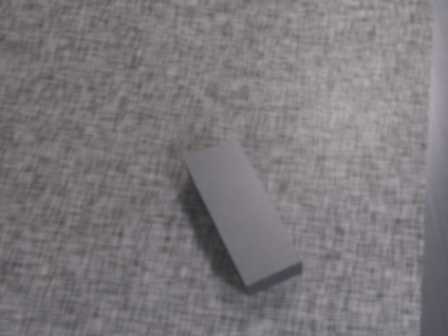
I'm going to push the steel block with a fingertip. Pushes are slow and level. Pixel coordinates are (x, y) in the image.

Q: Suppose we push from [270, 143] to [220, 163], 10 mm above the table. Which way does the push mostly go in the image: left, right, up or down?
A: left

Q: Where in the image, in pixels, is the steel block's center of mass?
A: [242, 215]

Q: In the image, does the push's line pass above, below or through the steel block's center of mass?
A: Above it

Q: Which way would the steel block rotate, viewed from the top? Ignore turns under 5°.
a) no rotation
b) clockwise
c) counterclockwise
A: c
